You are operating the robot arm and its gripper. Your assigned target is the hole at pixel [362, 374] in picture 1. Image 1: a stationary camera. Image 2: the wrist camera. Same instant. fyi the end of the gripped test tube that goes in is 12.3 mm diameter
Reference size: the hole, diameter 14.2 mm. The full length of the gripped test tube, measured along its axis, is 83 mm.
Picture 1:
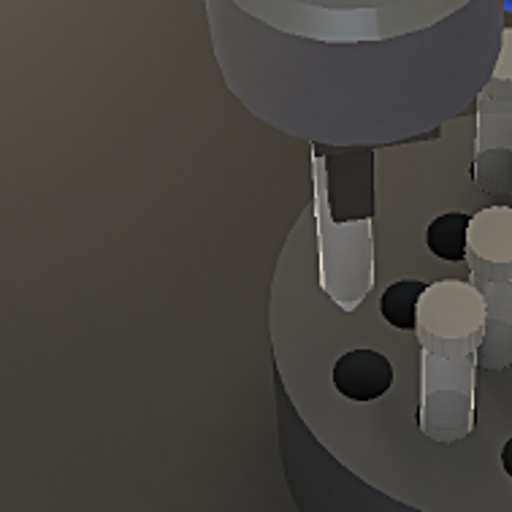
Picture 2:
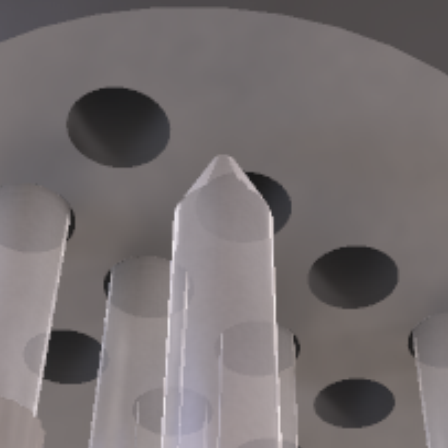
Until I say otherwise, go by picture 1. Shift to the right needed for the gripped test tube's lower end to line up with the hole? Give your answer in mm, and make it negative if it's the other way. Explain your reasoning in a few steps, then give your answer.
Tip at (348, 306), hole at (362, 374)
Gap along the axis ≈ 7.8 mm
Pushed straight in, it lands at (349, 323)
Its miss has a component of 12.2 px to the left
Scale that way ≈ 4.22 px/mm
Offset = 12.2 / 4.22 = 2.9 mm
So: 2.9
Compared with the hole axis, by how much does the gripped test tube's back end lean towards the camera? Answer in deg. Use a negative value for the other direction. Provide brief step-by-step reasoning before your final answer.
Tip at (348, 306)
30 mm back along its center line: (344, 232)
If it were straight, that would be at (346, 233)
The difference has a component of 1.2 px further from the camera
At about 3.68 px/mm, that's 1.2 / 3.68 = 0.3 mm
Its back end leans asin(0.3 / 30) = 1° that way, so its tip points nearer to the camera
So: -1
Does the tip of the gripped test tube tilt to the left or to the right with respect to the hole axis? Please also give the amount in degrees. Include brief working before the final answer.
Tip at (348, 306)
30 mm back along its center line: (344, 232)
If it were straight, that would be at (346, 233)
The difference has a component of 2.1 px to the left
At about 4.45 px/mm, that's 2.1 / 4.45 = 0.5 mm
Its back end leans asin(0.5 / 30) = 1° that way, so its tip points to the right
So: right, 1°
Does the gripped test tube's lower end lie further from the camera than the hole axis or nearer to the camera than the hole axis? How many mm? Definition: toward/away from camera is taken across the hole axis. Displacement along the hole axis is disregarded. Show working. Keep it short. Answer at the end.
Picture 1: tip at (348, 306), hole at (362, 374)
Picture 2: tip at (223, 163), hole at (118, 128)
Let g be the gap along the axis, d the offset away from picture 1's camera, and s the offset to the right in picture 1
s ≈ -2.9 mm
In picture 1 it looks 16.2 mm out along the axis: 0.52 g + 0.86 d = 16.2
In picture 2 it looks 2.6 mm out along the axis: 0.63 g - 0.01 d + 0.77 s = 2.6
Solving: g = 7.9 mm, d = 14.1 mm
So: further, 14.1 mm
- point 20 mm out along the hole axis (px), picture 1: (361, 329)
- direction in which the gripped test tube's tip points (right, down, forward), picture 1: [0.02, 0.51, 0.86]
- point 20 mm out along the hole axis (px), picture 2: (104, 230)
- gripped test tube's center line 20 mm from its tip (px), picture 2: (222, 271)
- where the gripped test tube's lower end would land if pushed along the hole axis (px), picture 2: (224, 126)
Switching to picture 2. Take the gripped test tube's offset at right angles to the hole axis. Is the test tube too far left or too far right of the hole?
right
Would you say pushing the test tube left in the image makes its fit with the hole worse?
No
